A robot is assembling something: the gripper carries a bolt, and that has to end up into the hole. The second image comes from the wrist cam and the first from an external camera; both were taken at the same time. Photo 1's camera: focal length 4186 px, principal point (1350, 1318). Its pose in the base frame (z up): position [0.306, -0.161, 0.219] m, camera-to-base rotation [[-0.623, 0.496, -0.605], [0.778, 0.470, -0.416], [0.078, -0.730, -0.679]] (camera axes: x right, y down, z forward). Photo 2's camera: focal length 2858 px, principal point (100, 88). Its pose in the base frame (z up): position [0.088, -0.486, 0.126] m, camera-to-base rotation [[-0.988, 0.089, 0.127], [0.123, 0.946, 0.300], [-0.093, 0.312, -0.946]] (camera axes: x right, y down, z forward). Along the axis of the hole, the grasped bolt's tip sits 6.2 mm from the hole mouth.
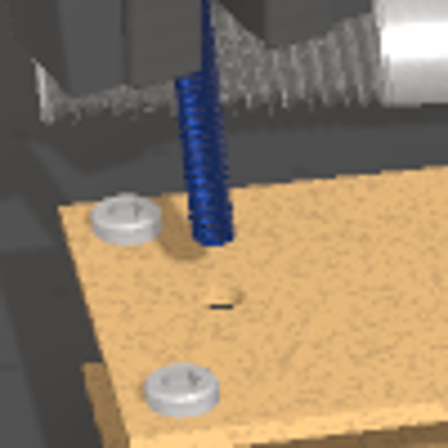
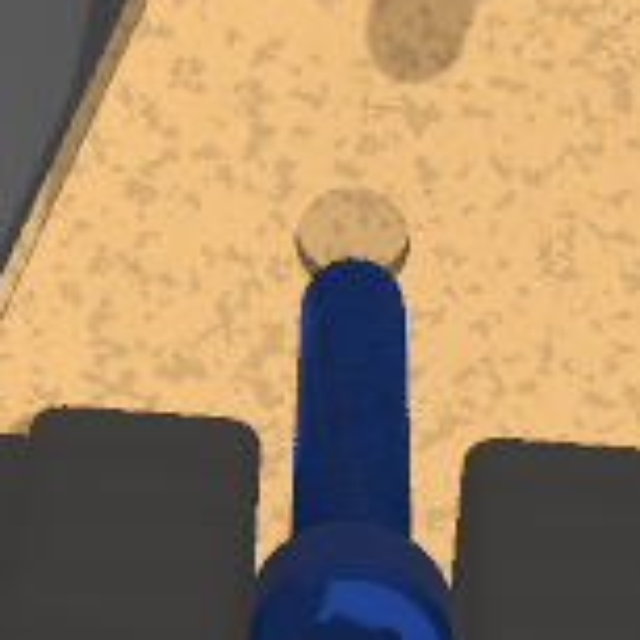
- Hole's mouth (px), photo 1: (219, 297)
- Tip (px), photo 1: (213, 236)
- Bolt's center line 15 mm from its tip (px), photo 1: (196, 82)
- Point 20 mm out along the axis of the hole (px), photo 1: (195, 94)
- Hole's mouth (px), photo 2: (352, 241)
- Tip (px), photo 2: (353, 303)
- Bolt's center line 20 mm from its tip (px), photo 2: (350, 552)
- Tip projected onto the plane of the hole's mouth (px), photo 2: (354, 244)
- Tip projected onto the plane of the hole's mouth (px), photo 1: (220, 297)
